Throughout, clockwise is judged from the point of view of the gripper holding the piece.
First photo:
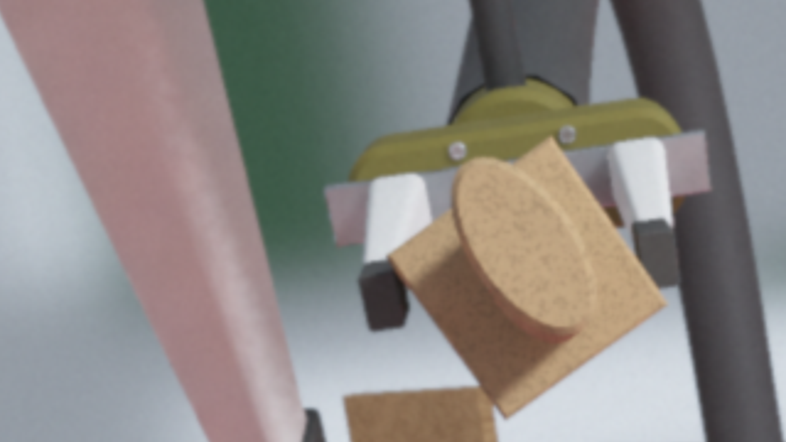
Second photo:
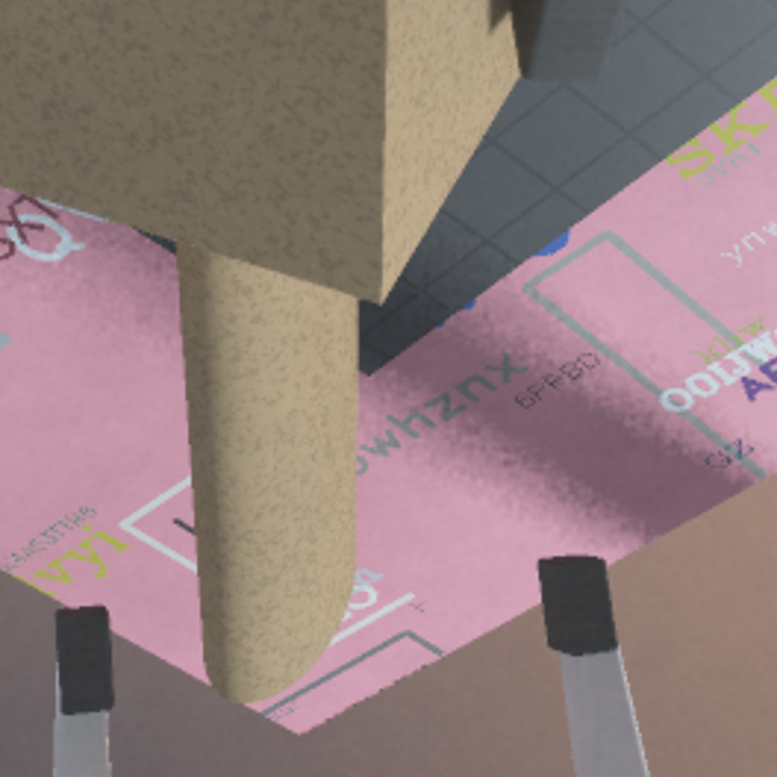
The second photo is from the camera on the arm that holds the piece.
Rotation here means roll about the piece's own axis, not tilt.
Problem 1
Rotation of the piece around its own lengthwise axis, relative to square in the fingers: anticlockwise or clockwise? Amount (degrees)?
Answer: Clockwise, 27°
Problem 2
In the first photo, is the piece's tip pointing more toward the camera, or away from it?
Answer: Toward
